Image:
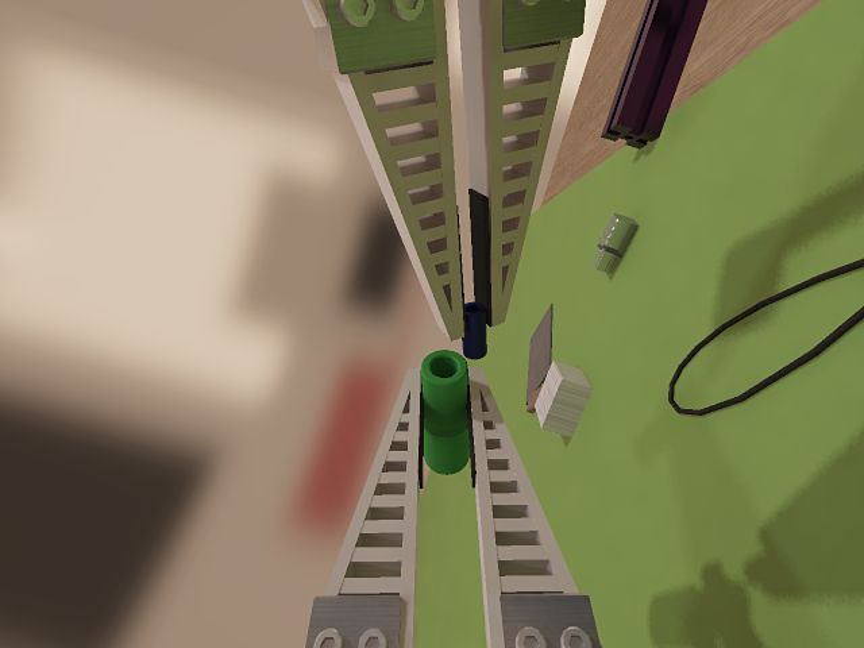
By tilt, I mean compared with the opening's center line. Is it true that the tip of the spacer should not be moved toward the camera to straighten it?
Yes
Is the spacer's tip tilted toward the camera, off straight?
Yes.
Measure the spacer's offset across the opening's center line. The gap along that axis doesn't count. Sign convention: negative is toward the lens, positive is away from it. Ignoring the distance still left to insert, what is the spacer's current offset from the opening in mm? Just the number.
4
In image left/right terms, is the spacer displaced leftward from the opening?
No
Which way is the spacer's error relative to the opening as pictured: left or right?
Right
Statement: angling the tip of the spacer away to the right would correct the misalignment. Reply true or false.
false
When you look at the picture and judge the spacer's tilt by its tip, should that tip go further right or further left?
The tip should go further left.
